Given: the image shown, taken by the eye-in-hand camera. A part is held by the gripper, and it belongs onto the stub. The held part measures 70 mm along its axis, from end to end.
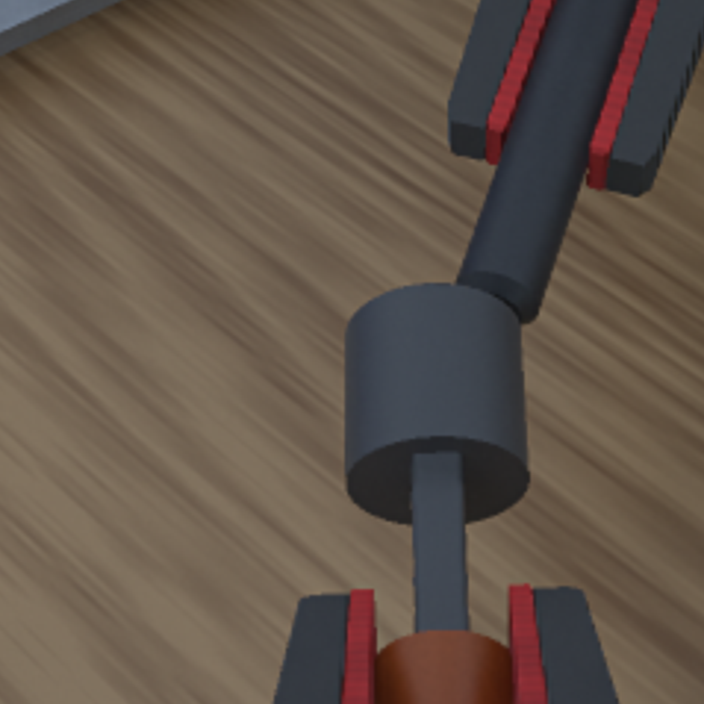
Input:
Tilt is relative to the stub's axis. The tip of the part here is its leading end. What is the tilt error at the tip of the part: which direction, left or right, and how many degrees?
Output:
Left, 18°

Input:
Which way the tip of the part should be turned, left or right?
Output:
It should be turned to the right.

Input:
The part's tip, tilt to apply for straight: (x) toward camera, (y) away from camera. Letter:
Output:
x

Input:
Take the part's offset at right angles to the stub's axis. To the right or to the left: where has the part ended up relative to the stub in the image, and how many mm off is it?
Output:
To the left, 5 mm

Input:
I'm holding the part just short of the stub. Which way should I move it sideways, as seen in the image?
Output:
Right.

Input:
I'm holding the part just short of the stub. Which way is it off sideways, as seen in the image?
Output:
Left.
